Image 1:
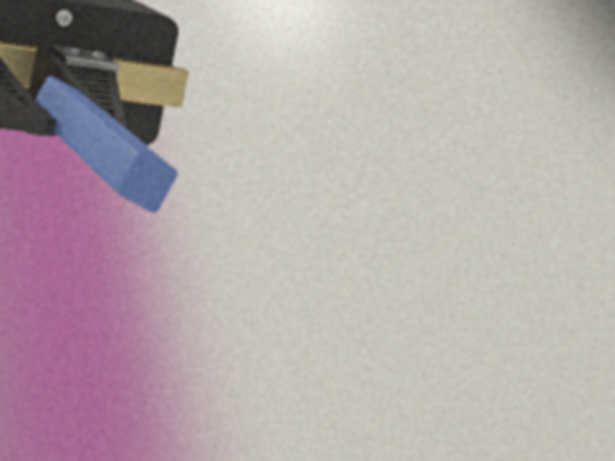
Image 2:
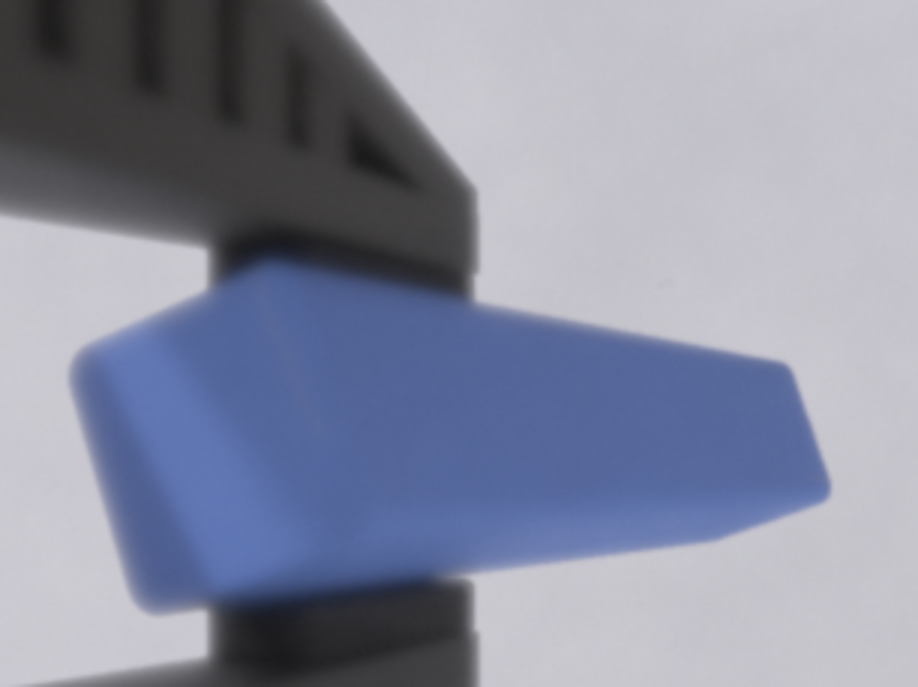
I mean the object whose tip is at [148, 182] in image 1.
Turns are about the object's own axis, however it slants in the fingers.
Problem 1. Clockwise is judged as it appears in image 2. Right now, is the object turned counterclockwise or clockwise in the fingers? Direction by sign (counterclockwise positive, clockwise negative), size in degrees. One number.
20

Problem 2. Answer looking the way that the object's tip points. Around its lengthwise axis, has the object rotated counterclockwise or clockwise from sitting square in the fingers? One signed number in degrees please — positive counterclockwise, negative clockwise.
20

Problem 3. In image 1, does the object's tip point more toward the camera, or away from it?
toward

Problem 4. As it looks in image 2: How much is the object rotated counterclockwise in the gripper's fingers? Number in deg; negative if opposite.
20
